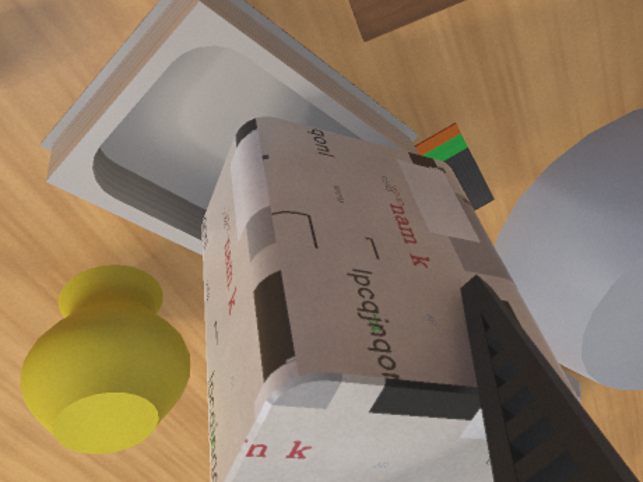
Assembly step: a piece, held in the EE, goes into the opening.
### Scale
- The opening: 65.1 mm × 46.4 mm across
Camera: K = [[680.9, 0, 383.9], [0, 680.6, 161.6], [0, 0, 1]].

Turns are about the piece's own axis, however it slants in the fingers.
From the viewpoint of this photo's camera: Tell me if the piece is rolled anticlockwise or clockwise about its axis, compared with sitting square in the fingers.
anticlockwise
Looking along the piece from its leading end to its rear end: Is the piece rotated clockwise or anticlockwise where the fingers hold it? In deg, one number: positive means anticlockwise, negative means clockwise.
-21.1
